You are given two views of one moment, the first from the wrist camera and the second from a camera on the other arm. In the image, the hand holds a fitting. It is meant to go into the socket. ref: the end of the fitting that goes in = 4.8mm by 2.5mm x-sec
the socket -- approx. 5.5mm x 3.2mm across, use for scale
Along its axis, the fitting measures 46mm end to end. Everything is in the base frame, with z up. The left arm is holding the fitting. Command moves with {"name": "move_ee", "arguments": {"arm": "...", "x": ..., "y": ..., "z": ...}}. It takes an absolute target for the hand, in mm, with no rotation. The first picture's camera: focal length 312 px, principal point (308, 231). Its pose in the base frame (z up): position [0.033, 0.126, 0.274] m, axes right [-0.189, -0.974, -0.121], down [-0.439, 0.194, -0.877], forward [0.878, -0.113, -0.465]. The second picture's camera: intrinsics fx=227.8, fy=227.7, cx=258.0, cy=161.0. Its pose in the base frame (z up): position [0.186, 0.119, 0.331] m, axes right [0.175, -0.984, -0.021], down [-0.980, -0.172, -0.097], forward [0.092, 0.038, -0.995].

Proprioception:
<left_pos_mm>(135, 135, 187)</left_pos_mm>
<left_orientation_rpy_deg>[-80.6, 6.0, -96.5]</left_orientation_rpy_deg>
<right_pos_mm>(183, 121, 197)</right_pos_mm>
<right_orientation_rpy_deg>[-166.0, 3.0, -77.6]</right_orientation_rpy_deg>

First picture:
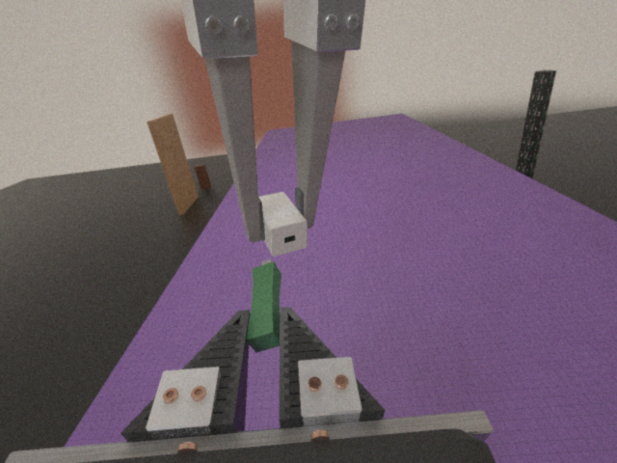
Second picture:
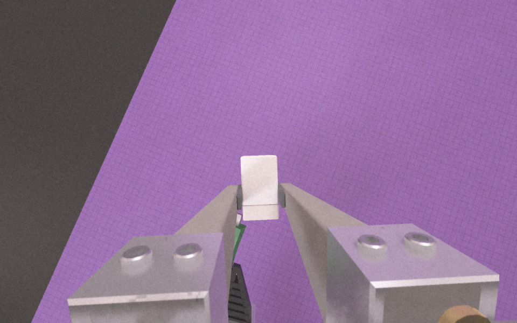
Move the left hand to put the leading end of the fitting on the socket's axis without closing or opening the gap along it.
{"name": "move_ee", "arguments": {"arm": "left", "x": 136, "y": 122, "z": 196}}
